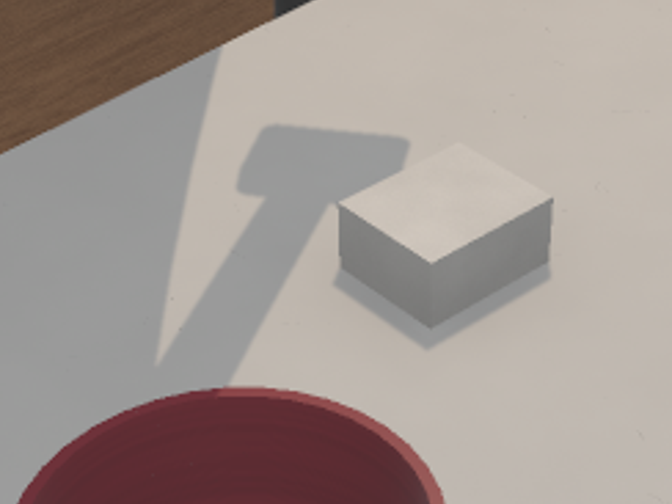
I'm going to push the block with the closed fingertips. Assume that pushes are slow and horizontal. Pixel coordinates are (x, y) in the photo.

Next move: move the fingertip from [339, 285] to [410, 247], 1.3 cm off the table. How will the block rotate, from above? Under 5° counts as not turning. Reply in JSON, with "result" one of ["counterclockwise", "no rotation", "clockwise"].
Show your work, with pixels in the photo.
In the photo, it goes mostly right.
The center of mass is at [445, 232].
The push's line passes through the center of mass.
Pushing right, through the center of mass, slides it with almost no turn.
Answer: {"result": "no rotation"}
